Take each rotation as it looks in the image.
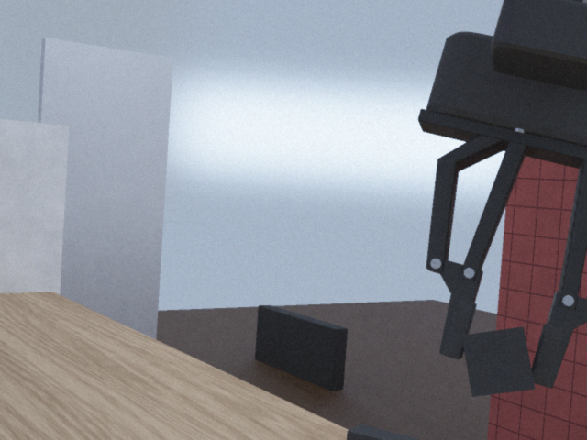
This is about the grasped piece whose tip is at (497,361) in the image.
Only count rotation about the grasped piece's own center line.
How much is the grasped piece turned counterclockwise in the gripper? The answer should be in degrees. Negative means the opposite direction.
25

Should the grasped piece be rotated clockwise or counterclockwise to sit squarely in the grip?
Clockwise
